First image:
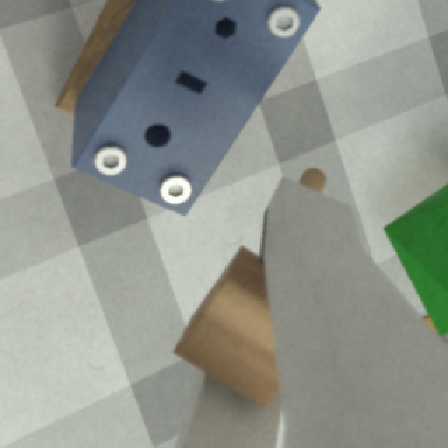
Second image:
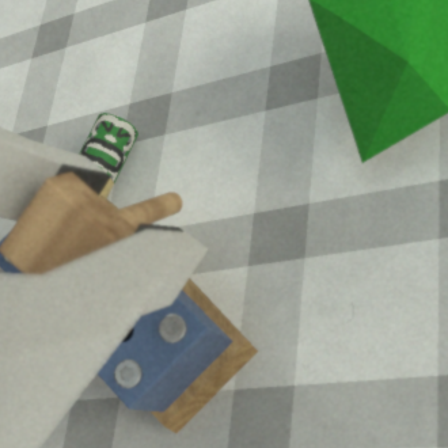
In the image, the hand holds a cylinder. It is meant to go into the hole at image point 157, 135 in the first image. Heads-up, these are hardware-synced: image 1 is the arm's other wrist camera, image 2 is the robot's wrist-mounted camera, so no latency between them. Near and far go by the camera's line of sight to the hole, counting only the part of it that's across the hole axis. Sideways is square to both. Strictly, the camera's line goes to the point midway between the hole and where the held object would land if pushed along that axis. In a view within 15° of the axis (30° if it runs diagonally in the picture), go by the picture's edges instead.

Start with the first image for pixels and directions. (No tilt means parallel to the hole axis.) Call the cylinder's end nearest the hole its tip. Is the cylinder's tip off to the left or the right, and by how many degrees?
The right, 20.6°
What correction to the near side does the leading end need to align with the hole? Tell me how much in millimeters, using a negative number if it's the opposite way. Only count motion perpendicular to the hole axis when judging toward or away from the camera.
13.4
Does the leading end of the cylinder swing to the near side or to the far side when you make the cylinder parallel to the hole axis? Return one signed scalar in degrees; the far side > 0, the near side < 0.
-7.3
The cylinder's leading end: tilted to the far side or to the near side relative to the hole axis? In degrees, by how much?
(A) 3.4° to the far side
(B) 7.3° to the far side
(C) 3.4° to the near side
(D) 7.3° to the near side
B
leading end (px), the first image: (314, 178)
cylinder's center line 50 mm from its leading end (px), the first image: (253, 325)
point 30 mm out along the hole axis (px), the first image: (167, 213)
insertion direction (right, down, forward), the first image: [-0.24, -0.40, 0.88]
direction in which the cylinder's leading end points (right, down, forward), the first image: [0.13, -0.36, 0.92]
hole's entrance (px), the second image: (123, 330)
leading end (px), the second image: (172, 202)
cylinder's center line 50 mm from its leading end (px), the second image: (69, 240)
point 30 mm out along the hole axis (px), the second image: (78, 315)
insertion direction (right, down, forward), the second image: [0.26, 0.18, 0.95]
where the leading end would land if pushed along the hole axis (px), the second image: (182, 212)
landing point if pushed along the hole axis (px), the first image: (305, 156)
